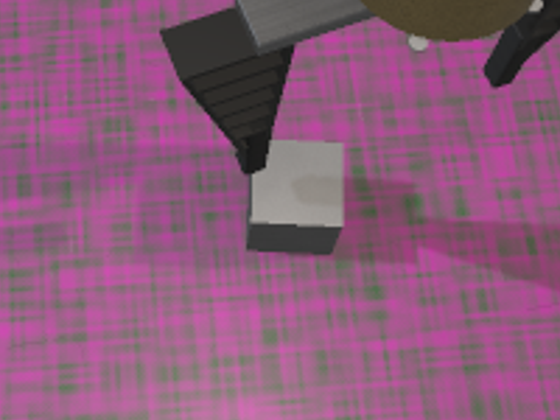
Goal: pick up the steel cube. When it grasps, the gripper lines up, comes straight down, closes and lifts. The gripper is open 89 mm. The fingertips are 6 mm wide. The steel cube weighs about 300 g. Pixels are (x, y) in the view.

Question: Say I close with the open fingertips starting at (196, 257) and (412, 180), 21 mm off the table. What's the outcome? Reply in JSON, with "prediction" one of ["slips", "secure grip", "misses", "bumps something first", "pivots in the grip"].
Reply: {"prediction": "secure grip"}
